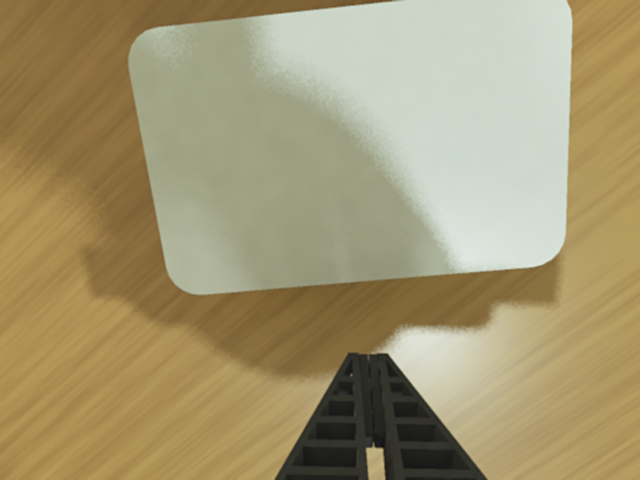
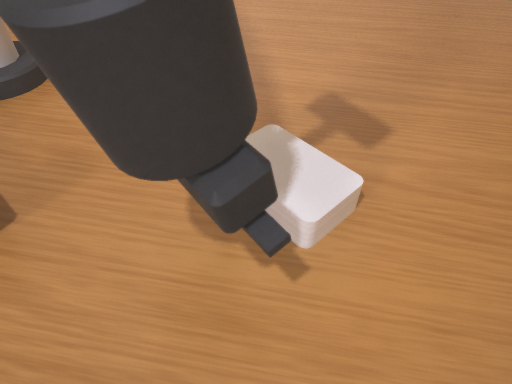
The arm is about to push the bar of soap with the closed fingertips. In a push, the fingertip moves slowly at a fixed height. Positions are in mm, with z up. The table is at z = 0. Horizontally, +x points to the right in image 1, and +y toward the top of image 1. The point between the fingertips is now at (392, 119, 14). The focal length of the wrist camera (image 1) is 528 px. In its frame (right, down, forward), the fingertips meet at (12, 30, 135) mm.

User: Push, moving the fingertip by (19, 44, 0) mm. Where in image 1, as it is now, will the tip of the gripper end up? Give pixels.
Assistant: (454, 187)

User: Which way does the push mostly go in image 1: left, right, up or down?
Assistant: up

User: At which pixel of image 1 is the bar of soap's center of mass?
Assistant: (352, 147)

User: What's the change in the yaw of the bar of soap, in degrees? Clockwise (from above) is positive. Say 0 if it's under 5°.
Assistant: -21
